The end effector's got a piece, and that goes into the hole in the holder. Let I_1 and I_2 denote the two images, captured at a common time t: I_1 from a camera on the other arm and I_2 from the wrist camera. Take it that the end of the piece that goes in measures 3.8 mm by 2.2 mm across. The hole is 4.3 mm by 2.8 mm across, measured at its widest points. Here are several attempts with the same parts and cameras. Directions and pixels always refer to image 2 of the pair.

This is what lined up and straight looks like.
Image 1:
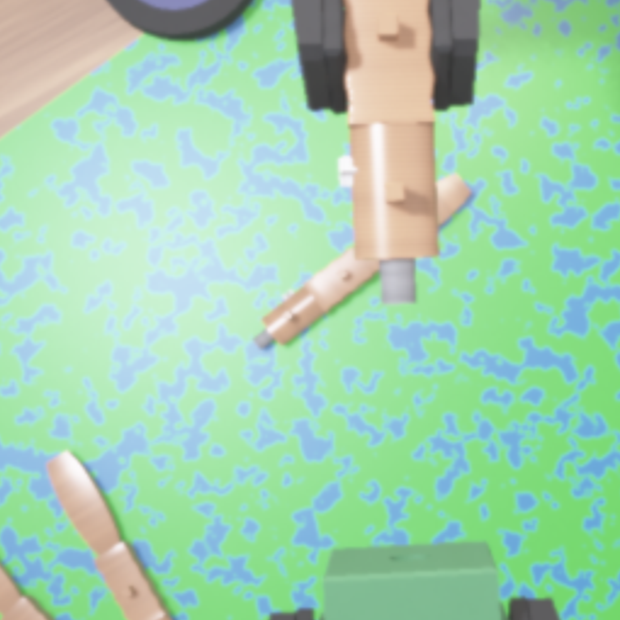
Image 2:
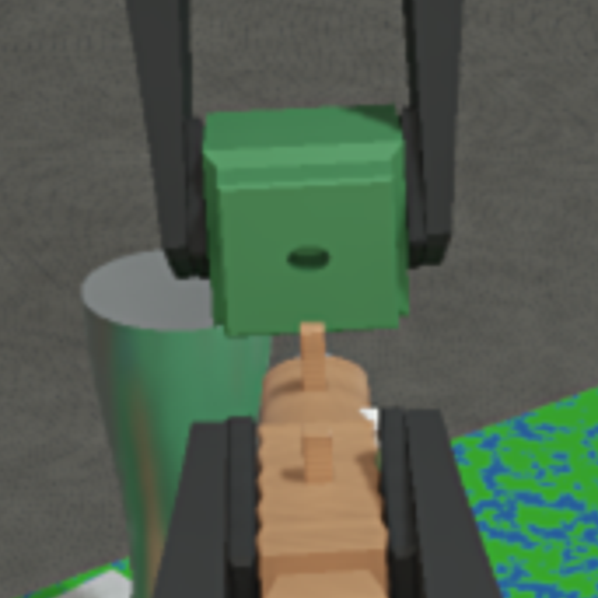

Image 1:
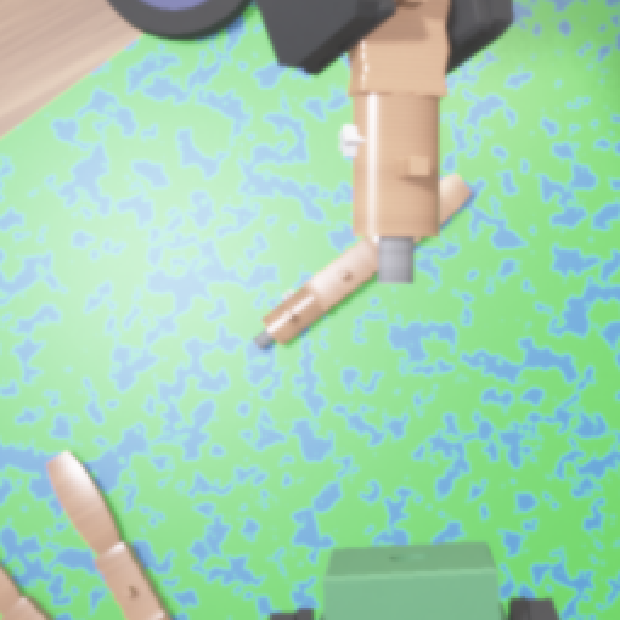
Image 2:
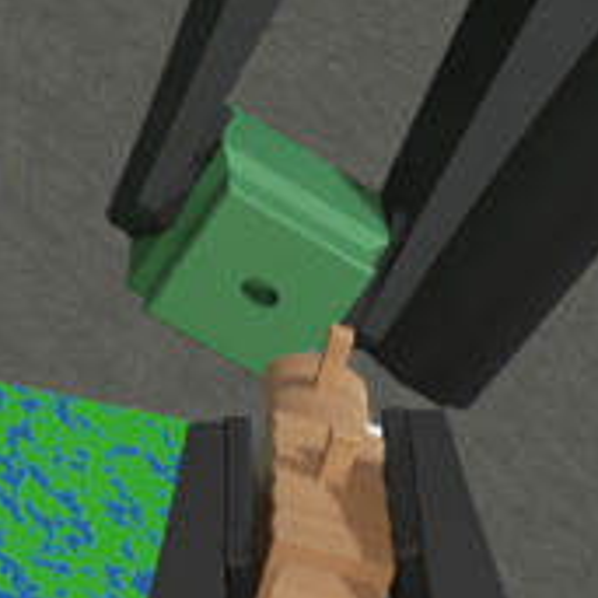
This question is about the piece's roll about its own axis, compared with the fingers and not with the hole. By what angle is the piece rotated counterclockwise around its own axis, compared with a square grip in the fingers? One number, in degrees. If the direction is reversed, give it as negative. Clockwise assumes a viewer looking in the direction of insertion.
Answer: -18.7
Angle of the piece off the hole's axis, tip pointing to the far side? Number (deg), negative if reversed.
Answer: +2.5
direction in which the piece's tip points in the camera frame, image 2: [-0.05, -0.21, 0.98]
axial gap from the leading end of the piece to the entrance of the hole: 29 mm

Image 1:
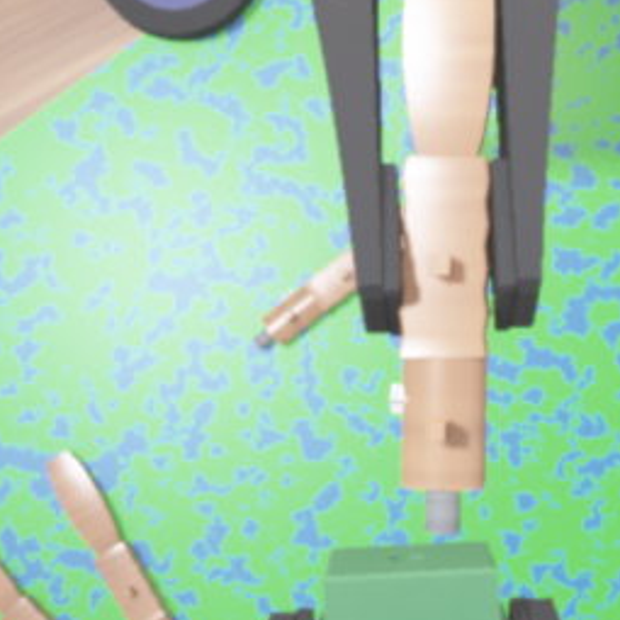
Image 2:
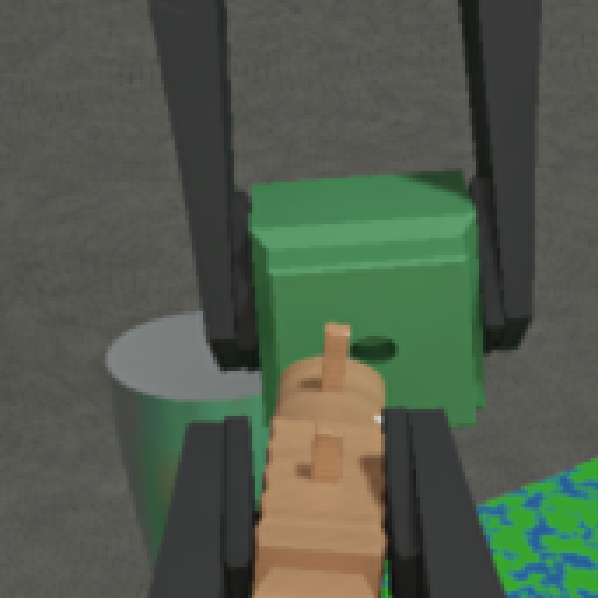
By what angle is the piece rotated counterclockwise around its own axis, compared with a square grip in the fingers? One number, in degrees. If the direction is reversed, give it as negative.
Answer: -7.1
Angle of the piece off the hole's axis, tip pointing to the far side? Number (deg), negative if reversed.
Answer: -0.3
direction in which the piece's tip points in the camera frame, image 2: [0.01, -0.21, 0.98]
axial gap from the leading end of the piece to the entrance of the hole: 2 mm

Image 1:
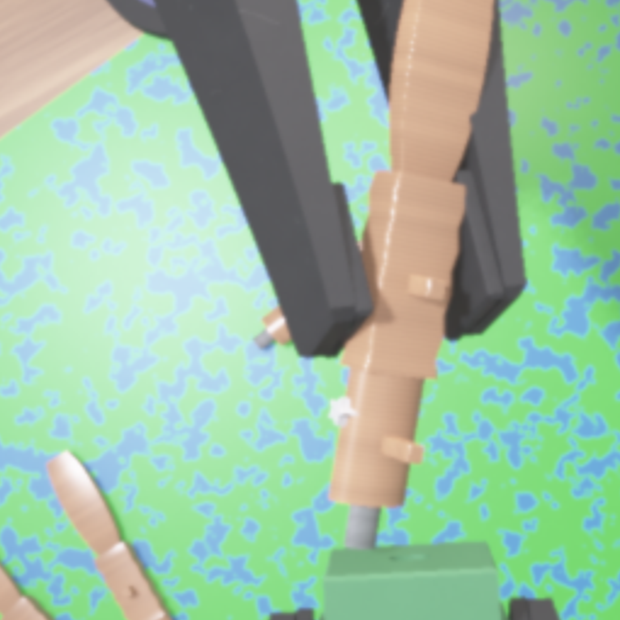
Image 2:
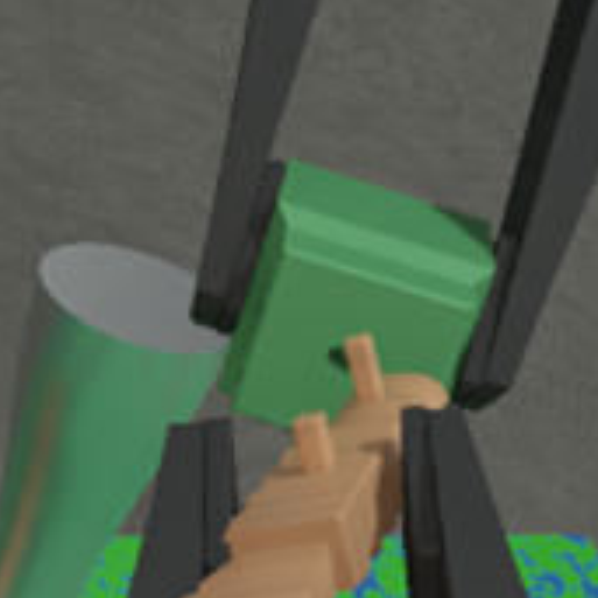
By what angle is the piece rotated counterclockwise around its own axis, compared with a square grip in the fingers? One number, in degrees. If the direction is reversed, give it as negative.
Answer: +11.2
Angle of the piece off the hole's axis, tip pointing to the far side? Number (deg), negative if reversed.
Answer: +3.1
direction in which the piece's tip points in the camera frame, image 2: [0.22, -0.12, 0.97]
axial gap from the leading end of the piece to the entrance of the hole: 1 mm

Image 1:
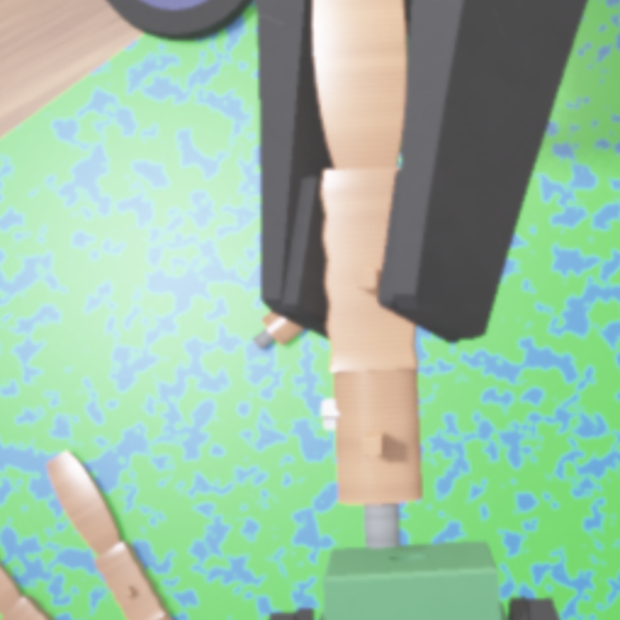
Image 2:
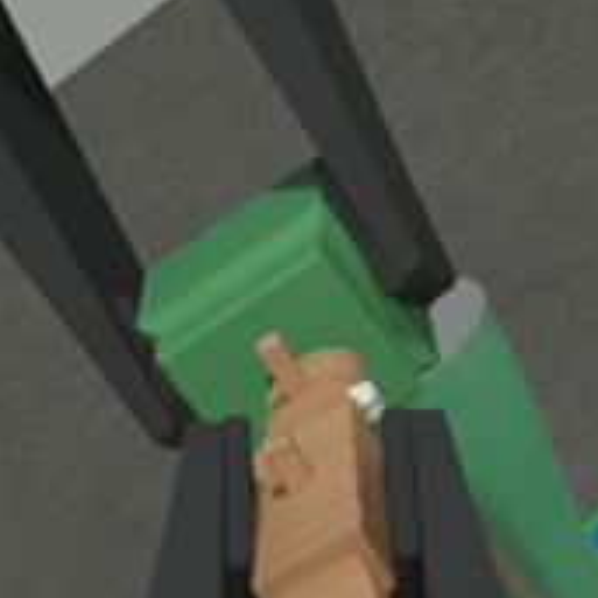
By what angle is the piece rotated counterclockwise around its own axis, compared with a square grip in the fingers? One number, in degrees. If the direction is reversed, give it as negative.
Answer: +28.6
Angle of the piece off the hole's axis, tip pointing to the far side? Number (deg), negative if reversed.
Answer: 0.0
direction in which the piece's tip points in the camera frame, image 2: [-0.05, -0.21, 0.98]
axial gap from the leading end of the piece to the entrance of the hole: 1 mm

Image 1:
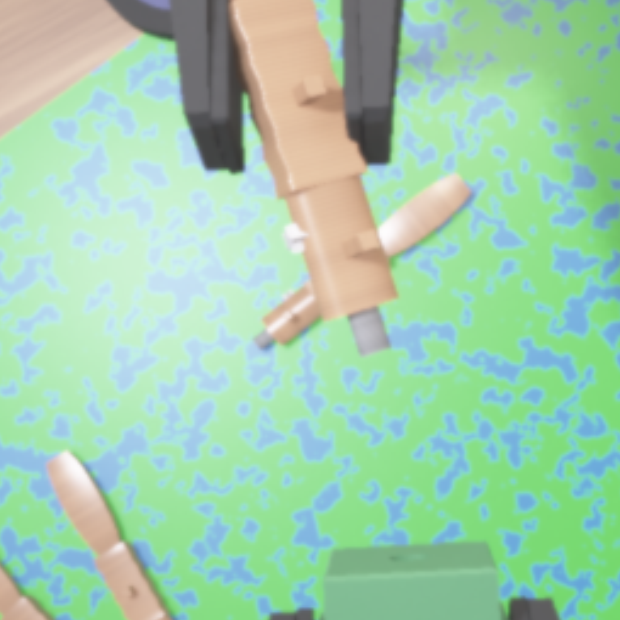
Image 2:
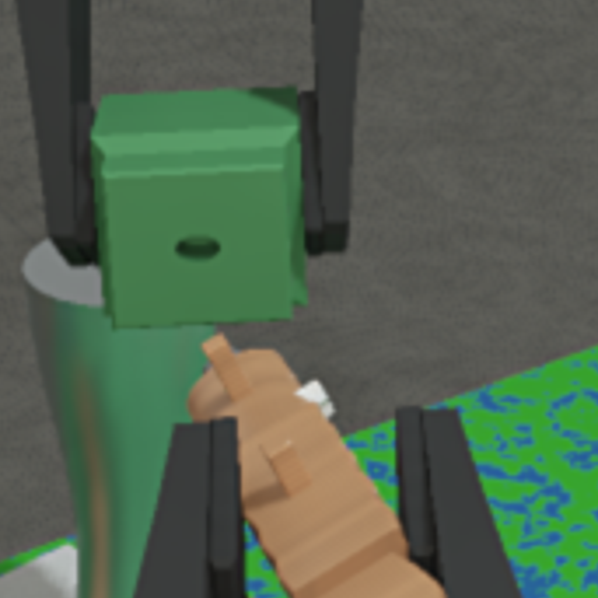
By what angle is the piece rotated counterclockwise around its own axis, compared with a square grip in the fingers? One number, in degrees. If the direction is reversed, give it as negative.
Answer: +23.5
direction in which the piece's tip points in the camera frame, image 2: [-0.32, -0.22, 0.92]
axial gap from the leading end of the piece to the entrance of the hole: 22 mm
